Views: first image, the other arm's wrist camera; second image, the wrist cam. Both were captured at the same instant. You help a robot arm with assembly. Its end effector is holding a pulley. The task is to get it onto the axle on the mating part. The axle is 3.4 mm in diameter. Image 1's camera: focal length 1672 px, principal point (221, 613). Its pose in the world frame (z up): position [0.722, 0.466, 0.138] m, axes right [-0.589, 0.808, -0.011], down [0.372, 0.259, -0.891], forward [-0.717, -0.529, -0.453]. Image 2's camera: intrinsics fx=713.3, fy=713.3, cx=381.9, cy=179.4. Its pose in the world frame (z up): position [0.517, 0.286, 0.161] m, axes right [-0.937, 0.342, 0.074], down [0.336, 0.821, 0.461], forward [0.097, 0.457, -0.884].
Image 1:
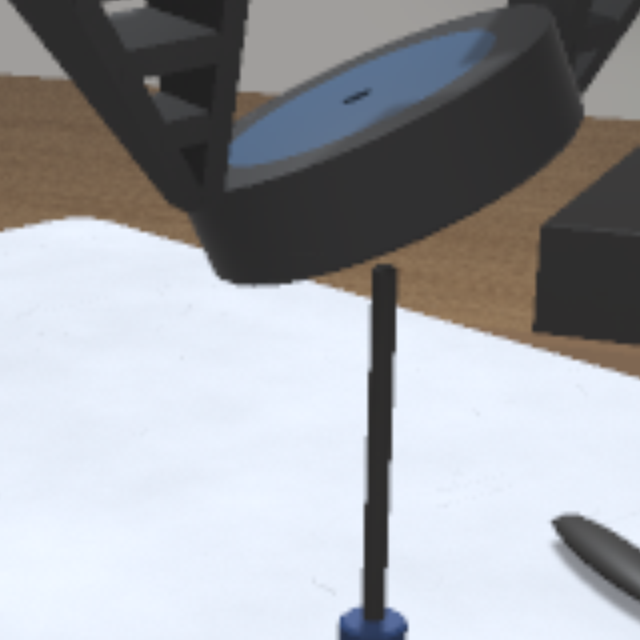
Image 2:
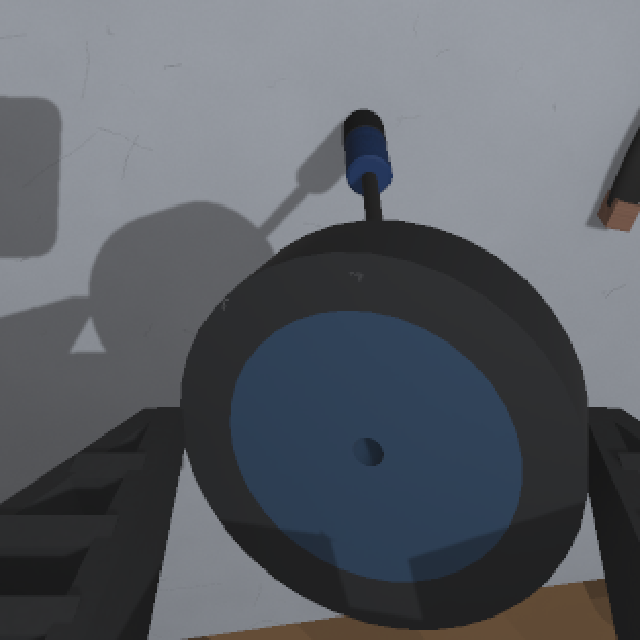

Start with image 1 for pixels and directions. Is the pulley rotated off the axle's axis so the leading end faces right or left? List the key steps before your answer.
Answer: Leading end at (395, 192)
10 mm back along its center line: (365, 119)
If it were straight, that would be at (397, 112)
The difference has a component of 31.9 px left
At about 7.98 px/mm, that's 31.9 / 7.98 = 4.0 mm
Its tail end leans asin(4.0 / 10) = 24° that way, so its leading end points right
Answer: right
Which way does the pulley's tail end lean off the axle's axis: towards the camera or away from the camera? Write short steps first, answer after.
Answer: If it were straight, the pulley would be seen about 77° from end-on
It's seen about 75° from end-on
Its tail end leans 77 - 75 = 2° towards the camera, so its leading end points away from the camera
Answer: towards
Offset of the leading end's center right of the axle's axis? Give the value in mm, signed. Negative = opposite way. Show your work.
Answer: Leading end at (395, 192), axle at (385, 266)
Gap along the axis ≈ 10.0 mm
Pushed straight on, it lands at (392, 268)
Its miss has a component of 7.2 px right
Scale that way ≈ 7.64 px/mm
Offset = 7.2 / 7.64 = 0.9 mm
Answer: +0.9
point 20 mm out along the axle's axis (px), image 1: (390, 110)
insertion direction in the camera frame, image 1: [0.01, 0.89, 0.45]
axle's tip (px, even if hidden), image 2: (389, 338)
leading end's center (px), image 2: (395, 395)
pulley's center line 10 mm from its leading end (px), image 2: (375, 437)
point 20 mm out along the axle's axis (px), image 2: (402, 445)
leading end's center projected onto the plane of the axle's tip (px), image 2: (389, 346)
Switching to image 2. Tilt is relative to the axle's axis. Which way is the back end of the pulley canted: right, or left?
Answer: It's canted left.
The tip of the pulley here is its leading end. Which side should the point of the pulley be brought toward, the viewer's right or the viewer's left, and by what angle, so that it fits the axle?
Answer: The viewer's left, 18°
